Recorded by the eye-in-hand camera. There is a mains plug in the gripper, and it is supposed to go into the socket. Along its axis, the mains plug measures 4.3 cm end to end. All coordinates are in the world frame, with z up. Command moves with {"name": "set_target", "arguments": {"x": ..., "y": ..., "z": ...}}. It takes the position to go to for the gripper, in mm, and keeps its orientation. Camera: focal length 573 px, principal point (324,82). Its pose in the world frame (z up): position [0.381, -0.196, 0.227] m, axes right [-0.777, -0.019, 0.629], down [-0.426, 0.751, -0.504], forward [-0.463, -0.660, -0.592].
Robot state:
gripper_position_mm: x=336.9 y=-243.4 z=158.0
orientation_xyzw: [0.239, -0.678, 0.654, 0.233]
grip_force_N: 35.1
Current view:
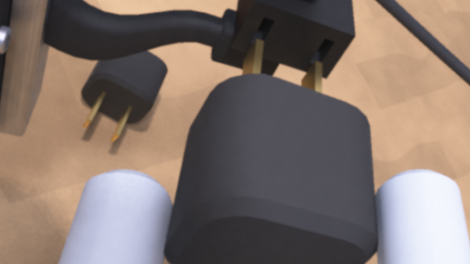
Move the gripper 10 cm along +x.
{"name": "set_target", "arguments": {"x": 436.9, "y": -243.4, "z": 158.0}}
